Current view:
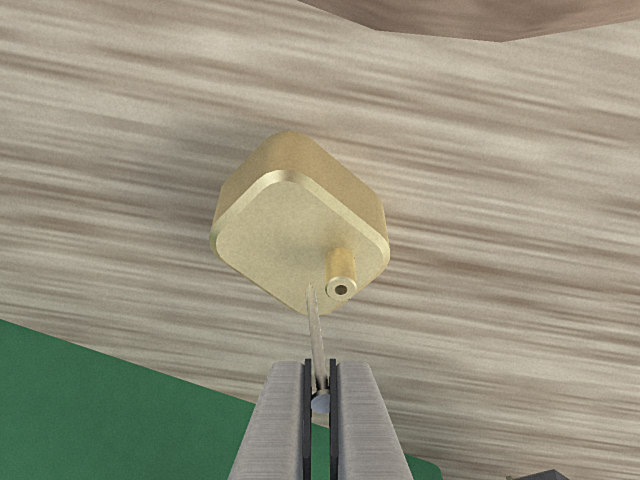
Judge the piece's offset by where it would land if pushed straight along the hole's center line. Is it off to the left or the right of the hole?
left
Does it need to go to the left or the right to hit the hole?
right
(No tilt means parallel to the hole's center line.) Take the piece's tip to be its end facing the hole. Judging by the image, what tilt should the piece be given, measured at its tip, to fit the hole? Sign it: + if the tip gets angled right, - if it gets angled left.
5°
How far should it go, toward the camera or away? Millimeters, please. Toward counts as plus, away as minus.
-5.3 mm
